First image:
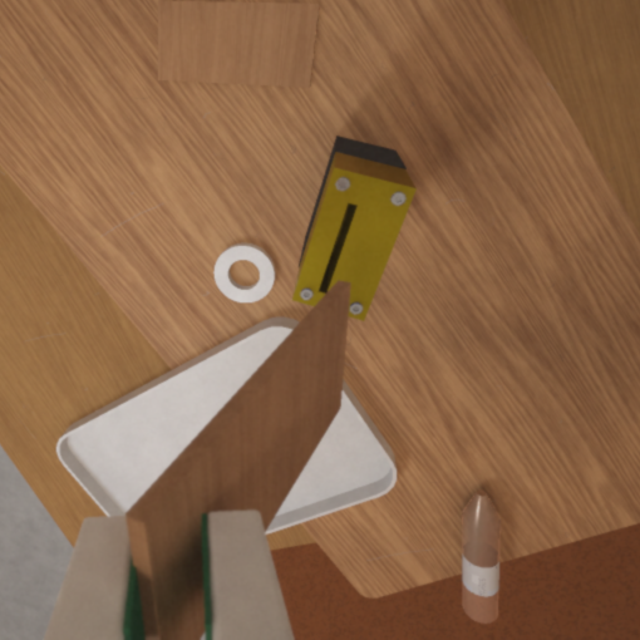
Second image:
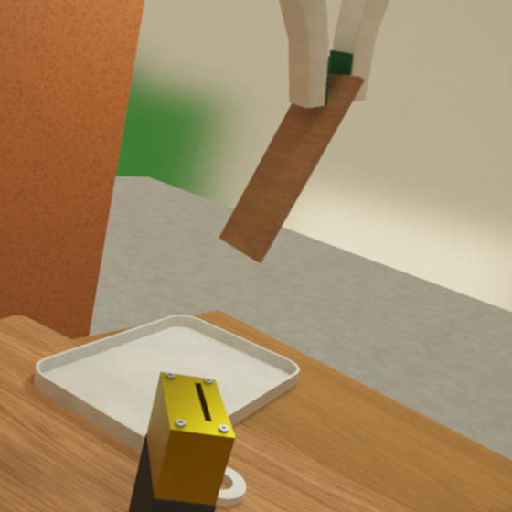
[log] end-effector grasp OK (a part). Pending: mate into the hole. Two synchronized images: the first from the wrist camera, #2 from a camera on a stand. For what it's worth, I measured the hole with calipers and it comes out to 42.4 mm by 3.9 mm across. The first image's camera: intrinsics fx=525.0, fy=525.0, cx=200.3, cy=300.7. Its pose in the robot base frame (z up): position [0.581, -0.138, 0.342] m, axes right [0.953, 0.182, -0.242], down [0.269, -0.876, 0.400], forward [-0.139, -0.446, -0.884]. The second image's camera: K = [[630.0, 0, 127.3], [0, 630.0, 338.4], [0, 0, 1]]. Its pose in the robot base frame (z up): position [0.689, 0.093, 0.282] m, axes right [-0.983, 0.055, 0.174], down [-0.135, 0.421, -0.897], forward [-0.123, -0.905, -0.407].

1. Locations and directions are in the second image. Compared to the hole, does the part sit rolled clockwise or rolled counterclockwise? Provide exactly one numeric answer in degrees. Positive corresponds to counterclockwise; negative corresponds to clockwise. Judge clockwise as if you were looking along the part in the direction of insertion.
14
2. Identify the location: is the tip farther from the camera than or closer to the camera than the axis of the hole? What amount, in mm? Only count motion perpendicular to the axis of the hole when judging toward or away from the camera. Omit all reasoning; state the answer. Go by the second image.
closer, 1 mm
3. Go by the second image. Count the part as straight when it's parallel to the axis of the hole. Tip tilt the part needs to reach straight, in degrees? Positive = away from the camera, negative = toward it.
+12°
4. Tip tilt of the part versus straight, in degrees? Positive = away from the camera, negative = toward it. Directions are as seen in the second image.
-12°
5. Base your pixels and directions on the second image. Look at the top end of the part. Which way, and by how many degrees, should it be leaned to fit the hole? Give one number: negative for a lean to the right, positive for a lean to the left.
+15°
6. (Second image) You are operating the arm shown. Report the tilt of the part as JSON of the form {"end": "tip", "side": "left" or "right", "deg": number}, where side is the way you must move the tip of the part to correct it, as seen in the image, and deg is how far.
{"end": "tip", "side": "right", "deg": 15}
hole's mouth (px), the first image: [337, 250]
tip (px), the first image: [339, 347]
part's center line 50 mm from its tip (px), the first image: [262, 454]
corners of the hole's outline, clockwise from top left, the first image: [348, 202], [357, 205], [326, 293], [318, 291]
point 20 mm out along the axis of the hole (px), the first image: [336, 265]
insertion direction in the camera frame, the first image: [0.24, -0.40, 0.88]
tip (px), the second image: [238, 250]
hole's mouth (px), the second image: [202, 401]
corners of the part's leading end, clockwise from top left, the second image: [218, 237], [223, 240], [260, 263], [255, 260]
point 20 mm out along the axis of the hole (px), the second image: [211, 369]
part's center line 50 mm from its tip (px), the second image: [289, 157]
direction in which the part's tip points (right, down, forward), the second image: [-0.45, 0.86, 0.24]
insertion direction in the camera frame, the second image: [-0.17, 0.90, 0.41]
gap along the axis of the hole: 89 mm
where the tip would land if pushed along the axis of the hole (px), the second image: [199, 400]
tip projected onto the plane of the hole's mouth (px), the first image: [341, 250]
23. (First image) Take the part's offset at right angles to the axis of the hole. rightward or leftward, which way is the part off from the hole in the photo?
rightward
